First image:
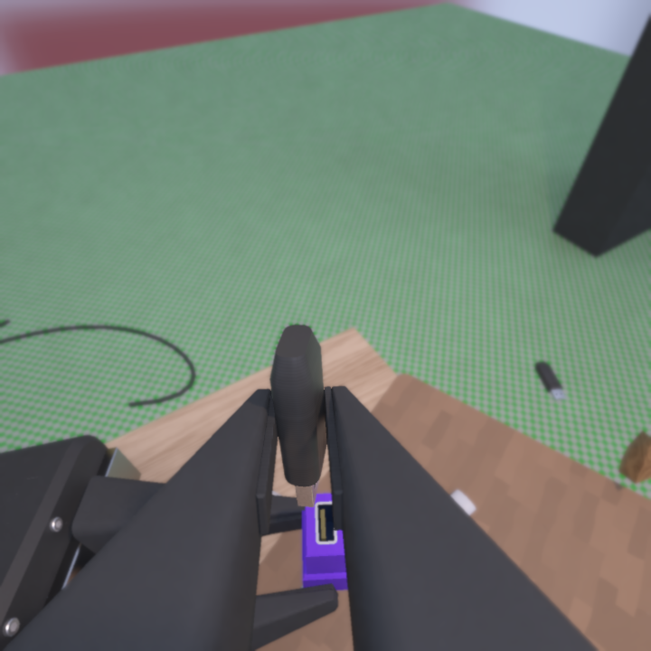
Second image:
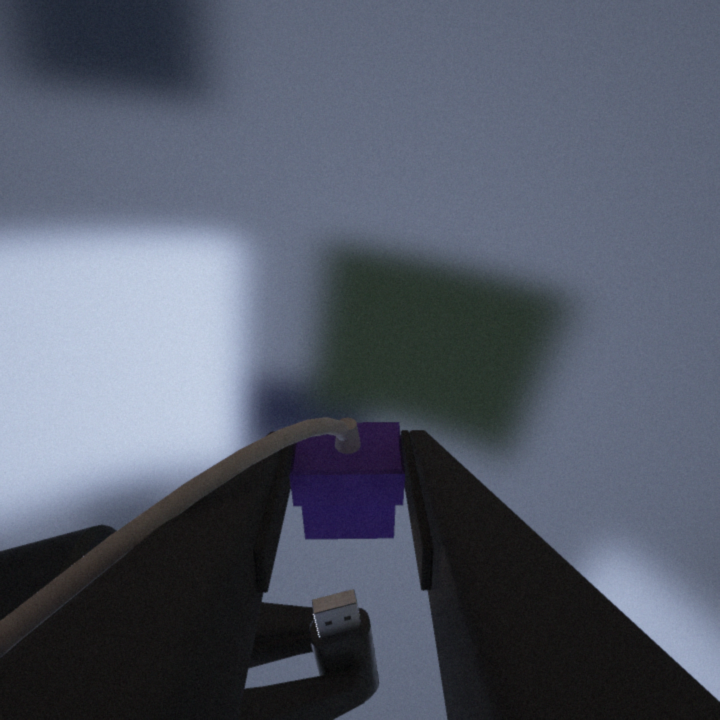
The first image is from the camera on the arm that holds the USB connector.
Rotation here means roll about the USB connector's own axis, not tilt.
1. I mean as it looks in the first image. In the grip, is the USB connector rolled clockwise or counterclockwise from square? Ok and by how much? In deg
12° clockwise
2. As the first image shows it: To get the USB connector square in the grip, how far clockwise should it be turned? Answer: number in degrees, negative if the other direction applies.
-12
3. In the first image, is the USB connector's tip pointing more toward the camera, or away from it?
away
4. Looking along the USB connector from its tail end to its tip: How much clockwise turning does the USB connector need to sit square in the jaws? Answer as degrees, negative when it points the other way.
-12
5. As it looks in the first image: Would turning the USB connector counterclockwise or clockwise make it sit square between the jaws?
counterclockwise
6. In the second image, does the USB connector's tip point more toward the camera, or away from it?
toward
